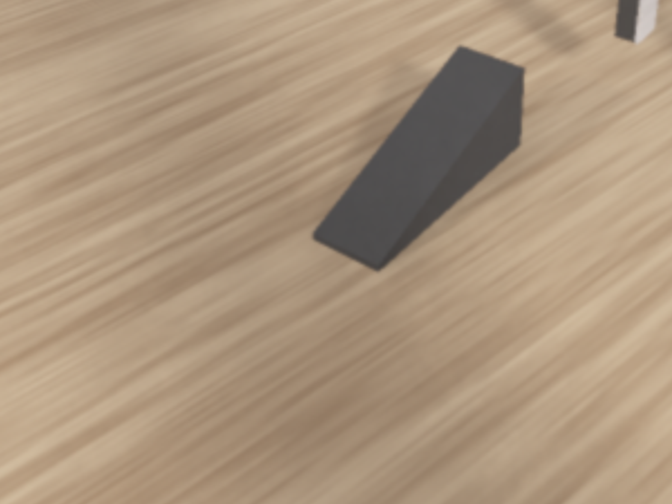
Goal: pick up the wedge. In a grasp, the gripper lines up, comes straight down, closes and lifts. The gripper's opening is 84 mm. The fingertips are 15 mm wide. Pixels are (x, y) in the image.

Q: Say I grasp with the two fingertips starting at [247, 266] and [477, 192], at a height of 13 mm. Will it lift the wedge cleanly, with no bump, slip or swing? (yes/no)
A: no
